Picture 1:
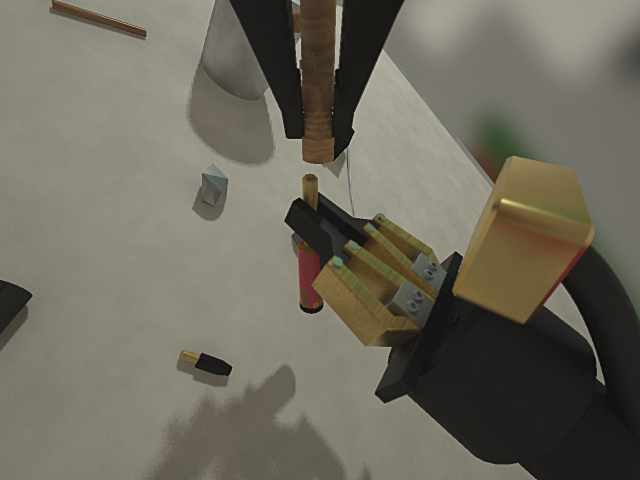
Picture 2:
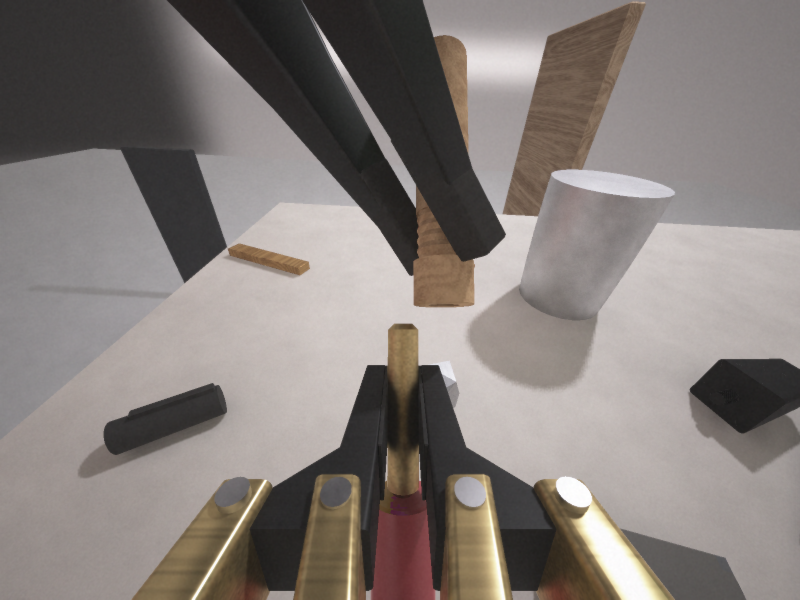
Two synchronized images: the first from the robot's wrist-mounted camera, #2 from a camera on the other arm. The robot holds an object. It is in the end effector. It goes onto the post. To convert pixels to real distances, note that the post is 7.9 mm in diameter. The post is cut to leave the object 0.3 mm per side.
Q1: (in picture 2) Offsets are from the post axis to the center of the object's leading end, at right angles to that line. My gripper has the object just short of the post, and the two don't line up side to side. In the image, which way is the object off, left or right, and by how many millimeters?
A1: Right, 10.7 mm
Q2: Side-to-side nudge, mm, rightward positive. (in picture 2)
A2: -10.7 mm
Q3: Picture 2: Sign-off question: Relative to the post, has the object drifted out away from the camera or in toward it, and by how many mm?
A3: Out away from the camera, 3.1 mm
